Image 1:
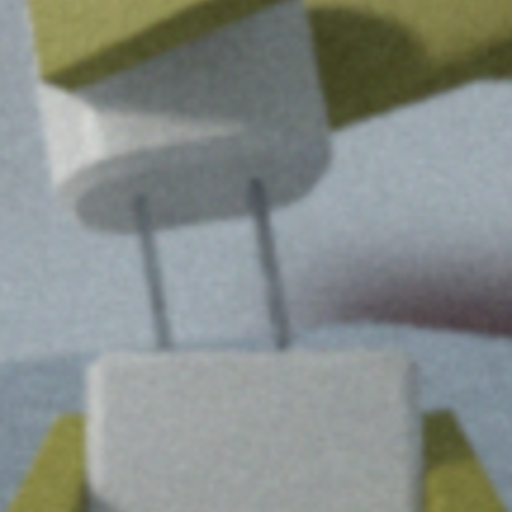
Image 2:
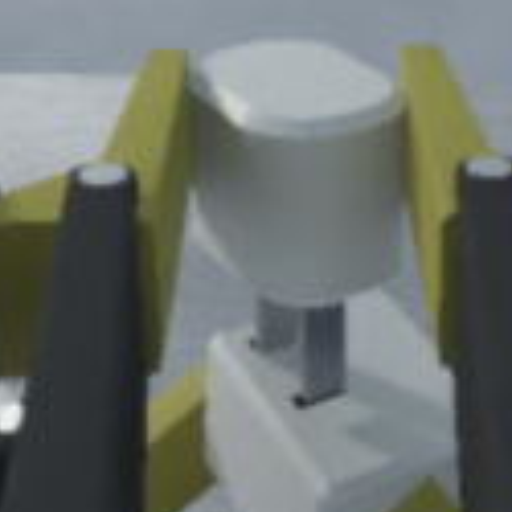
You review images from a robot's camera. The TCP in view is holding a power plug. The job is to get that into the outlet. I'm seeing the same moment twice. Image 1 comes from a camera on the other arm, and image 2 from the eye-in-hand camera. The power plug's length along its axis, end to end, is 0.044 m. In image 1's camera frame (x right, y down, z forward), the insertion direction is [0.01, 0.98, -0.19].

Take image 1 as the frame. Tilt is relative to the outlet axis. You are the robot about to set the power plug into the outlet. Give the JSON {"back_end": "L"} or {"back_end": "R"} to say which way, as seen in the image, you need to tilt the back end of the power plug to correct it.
{"back_end": "R"}
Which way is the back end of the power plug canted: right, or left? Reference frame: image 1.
It's canted left.
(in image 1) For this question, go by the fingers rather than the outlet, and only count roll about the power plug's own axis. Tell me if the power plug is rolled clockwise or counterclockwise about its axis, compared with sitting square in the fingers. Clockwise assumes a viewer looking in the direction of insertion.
counterclockwise
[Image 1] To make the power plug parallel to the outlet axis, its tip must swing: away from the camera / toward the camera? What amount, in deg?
0 degrees
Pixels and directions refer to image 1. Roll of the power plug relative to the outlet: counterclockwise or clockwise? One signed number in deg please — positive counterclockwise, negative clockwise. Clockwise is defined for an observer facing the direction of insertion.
1
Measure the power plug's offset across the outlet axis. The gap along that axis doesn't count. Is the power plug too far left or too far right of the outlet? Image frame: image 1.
right
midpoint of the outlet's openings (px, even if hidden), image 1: (206, 367)
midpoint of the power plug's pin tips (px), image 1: (226, 355)
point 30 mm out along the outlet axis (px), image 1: (205, 110)
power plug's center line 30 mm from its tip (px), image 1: (181, 101)
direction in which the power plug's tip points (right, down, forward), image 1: [0.17, 0.97, -0.18]
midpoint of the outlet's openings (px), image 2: (294, 366)
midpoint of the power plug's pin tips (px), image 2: (300, 370)
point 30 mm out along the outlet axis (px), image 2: (311, 190)
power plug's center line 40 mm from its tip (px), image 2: (295, 106)
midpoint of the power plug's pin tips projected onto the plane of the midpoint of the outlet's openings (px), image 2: (299, 377)
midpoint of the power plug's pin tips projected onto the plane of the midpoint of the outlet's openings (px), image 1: (226, 366)
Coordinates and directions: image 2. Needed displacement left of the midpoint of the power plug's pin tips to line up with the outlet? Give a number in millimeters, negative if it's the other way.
0.8
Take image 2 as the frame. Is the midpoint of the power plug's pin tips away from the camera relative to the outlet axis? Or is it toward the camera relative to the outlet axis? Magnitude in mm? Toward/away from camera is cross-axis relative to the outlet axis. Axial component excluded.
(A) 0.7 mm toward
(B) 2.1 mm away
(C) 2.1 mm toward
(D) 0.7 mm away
C
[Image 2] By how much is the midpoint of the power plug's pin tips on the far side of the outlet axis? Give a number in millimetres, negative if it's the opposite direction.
-2.1
